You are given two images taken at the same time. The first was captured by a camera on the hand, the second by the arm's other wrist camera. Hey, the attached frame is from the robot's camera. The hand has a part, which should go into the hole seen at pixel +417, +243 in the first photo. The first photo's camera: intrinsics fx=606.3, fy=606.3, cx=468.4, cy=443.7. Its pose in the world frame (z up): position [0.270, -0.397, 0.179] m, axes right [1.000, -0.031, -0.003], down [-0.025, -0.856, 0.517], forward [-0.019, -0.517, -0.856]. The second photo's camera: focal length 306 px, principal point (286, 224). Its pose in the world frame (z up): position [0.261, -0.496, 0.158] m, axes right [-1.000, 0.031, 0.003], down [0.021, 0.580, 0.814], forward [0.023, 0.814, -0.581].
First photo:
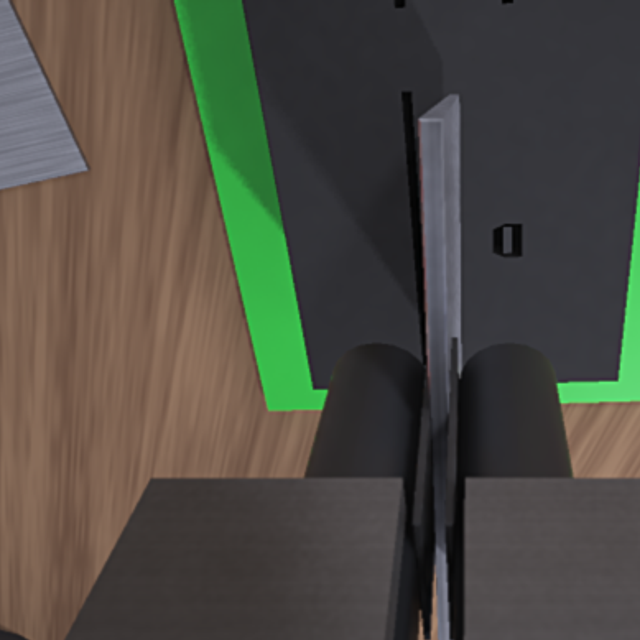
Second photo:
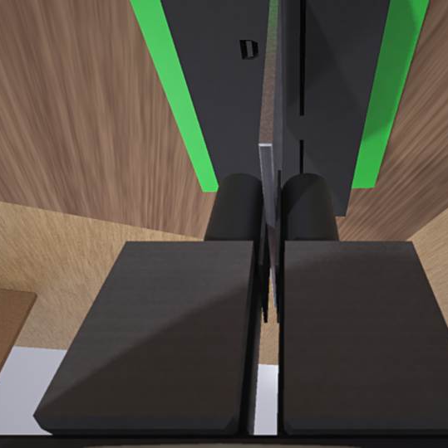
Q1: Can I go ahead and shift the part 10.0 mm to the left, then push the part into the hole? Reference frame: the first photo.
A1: Yes. It's already straight, so go ahead.
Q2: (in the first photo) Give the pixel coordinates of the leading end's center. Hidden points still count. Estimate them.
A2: (456, 251)
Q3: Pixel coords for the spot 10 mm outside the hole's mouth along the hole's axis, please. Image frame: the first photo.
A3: (414, 253)
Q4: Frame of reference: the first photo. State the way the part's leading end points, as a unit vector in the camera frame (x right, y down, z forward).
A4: [0.00, -0.52, 0.86]
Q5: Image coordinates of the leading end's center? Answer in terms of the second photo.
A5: (279, 54)
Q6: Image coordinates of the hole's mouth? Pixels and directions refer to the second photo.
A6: (302, 48)
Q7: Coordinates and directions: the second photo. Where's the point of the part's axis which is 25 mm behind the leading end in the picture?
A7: (278, 87)
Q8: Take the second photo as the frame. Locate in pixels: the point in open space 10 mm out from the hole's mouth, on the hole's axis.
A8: (303, 59)
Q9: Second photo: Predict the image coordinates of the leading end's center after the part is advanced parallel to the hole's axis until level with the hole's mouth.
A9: (279, 47)
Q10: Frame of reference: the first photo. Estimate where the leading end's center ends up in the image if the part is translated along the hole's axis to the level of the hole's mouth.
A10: (456, 245)
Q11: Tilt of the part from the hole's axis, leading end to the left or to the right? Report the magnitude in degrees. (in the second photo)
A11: 0°
